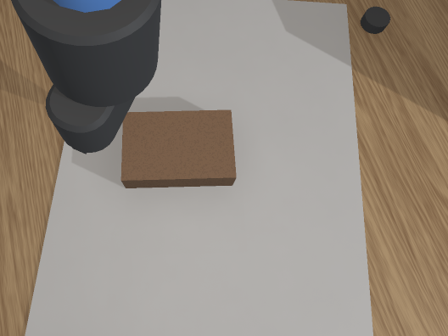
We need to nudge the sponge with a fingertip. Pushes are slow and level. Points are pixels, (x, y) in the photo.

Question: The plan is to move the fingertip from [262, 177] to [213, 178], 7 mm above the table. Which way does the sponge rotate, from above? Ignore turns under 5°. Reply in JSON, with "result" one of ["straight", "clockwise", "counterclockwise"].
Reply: {"result": "clockwise"}

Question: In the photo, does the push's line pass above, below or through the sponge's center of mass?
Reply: Below it

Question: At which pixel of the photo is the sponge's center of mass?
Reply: [178, 149]
